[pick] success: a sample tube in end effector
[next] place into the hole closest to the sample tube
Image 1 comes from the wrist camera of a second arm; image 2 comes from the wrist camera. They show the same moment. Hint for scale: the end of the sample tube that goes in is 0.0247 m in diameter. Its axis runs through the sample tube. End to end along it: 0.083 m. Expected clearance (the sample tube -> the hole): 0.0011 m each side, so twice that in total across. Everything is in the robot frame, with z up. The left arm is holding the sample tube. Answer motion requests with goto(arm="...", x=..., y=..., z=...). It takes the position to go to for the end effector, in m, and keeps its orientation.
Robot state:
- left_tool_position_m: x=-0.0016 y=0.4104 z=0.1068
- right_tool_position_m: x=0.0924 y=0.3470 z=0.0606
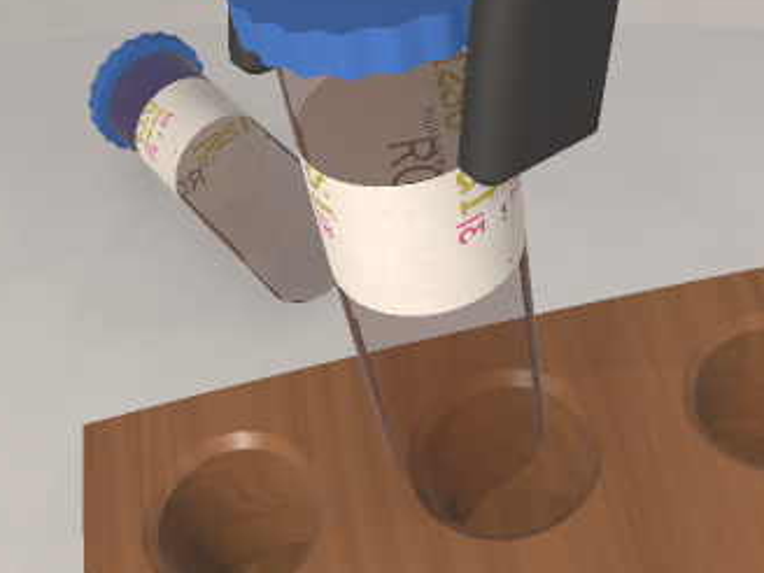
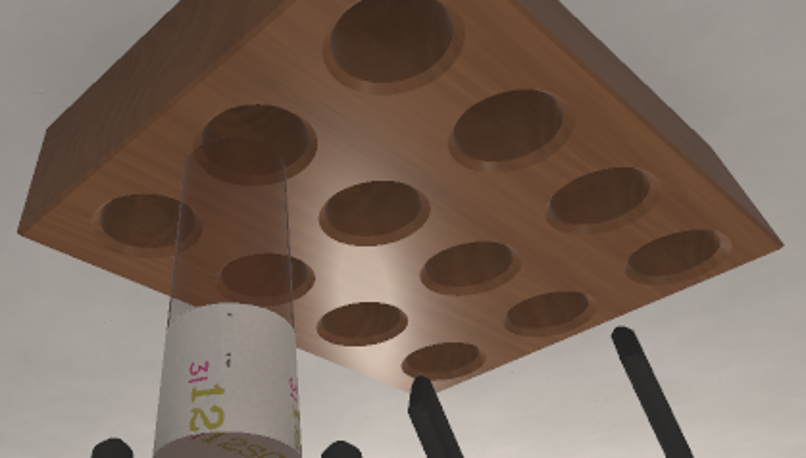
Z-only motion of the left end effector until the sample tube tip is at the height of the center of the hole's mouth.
goto(arm="left", x=-0.0016, y=0.4104, z=0.1022)
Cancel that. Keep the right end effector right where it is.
goto(arm="right", x=0.0924, y=0.3470, z=0.0606)
